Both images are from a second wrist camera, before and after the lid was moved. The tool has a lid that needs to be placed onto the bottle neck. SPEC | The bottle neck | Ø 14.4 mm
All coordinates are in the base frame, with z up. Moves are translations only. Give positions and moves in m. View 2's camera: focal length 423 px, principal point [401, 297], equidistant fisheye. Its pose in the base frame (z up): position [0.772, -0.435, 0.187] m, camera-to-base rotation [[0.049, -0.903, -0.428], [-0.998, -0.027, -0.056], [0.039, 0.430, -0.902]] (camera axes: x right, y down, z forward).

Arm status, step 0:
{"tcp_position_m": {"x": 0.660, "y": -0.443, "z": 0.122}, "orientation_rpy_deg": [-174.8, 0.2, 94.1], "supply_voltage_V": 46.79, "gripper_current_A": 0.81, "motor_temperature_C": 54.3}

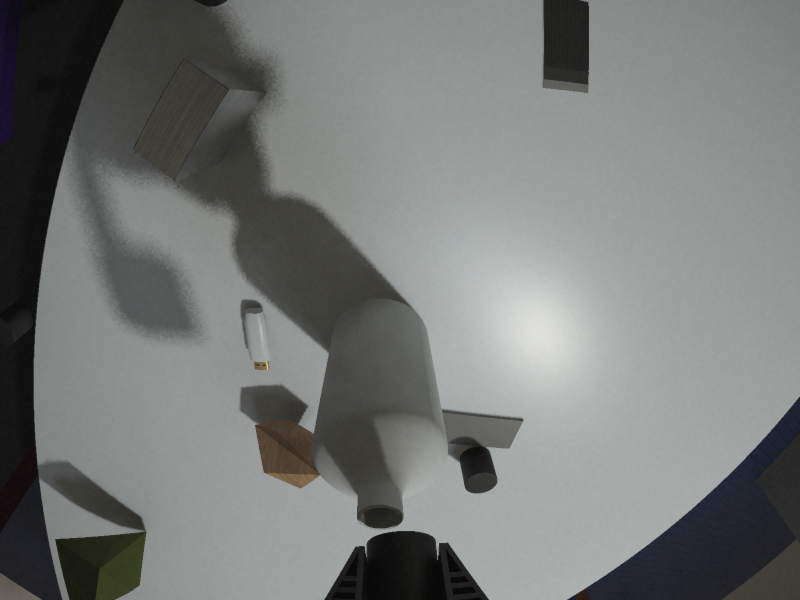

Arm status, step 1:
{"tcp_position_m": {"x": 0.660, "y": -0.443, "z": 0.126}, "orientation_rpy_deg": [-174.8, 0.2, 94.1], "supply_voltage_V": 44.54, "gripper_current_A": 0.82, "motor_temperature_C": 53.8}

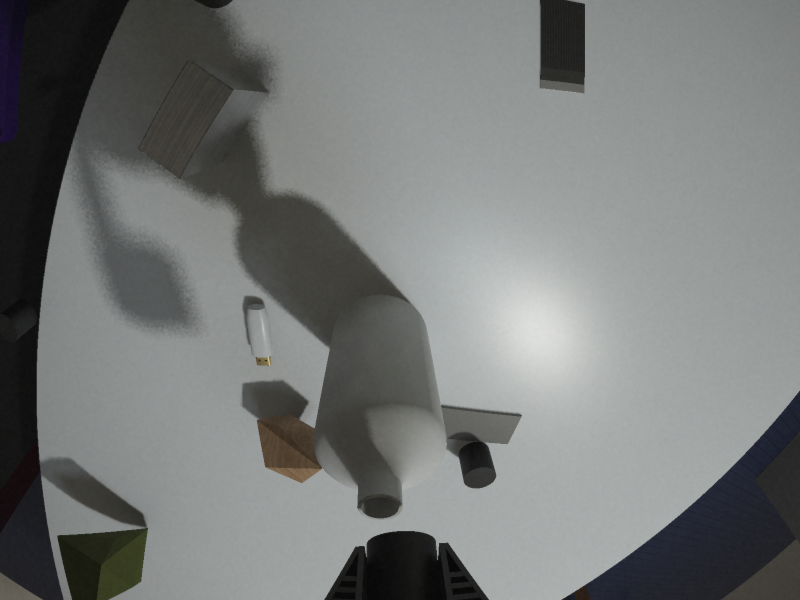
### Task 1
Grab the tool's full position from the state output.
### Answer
{"x": 0.660, "y": -0.443, "z": 0.126}
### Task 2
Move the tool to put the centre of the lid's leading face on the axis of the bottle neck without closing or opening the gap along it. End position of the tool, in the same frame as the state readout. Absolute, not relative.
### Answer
{"x": 0.660, "y": -0.437, "z": 0.126}
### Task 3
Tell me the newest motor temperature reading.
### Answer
53.8 C
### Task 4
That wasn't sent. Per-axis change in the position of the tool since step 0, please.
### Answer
{"x": 0.000, "y": 0.000, "z": 0.004}
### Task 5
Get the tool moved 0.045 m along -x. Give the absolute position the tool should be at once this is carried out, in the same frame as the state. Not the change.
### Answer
{"x": 0.615, "y": -0.443, "z": 0.126}
